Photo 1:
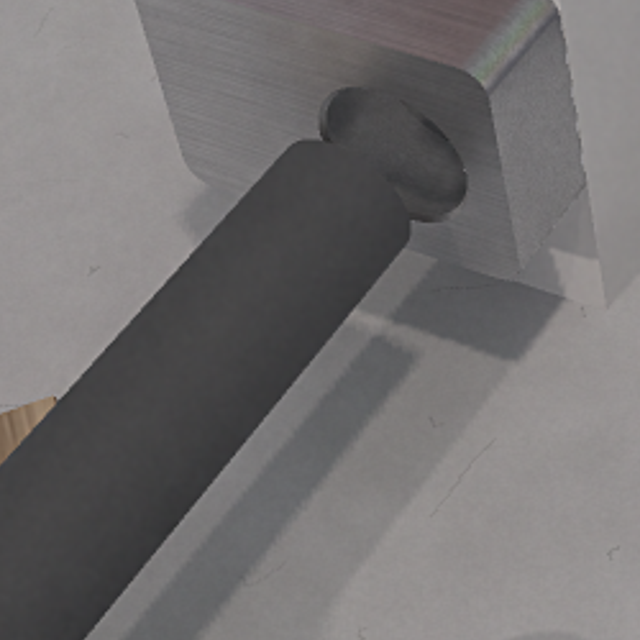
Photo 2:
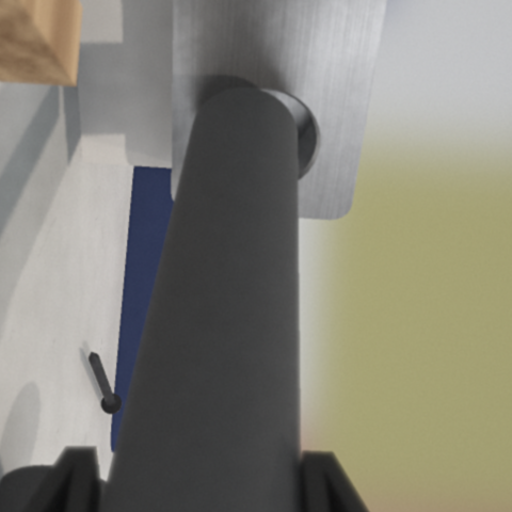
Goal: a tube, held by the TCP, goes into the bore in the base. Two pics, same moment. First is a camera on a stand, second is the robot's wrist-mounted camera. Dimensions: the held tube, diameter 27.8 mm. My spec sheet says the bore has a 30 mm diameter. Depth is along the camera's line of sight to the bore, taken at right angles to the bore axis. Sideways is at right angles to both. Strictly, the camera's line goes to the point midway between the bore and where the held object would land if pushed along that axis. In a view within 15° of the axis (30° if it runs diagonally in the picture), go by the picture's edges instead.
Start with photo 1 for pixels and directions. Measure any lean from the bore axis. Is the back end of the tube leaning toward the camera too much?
No
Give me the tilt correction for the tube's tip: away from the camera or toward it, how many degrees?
Away from the camera, 2°
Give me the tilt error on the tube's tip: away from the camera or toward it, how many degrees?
Toward the camera, 2°
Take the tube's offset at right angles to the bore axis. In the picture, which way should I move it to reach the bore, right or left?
right
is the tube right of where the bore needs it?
no
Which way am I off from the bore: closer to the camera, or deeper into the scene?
Deeper into the scene.
